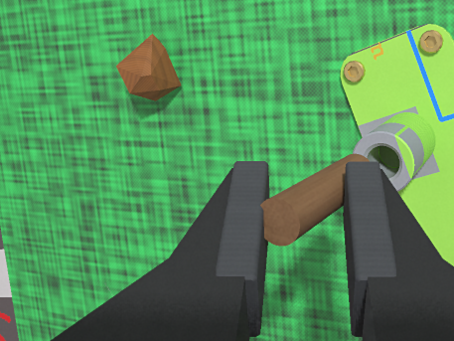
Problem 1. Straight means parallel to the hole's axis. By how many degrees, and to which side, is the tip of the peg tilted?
4° to the right

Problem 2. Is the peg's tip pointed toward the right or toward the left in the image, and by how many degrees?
Toward the right, 4°

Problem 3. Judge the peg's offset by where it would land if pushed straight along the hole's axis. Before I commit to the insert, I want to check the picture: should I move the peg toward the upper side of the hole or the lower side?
Move it toward the lower side in the picture.
